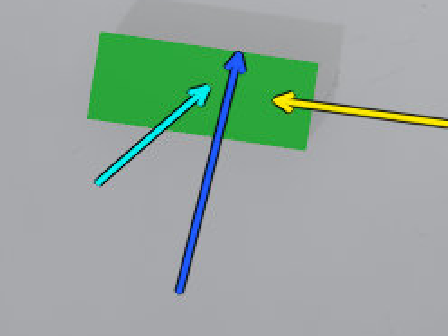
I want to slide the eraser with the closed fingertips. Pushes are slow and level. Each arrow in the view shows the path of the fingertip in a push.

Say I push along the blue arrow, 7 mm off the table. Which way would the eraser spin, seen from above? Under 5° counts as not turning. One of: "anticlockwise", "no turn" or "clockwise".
anticlockwise

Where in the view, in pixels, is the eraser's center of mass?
[204, 91]

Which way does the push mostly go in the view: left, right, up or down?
up
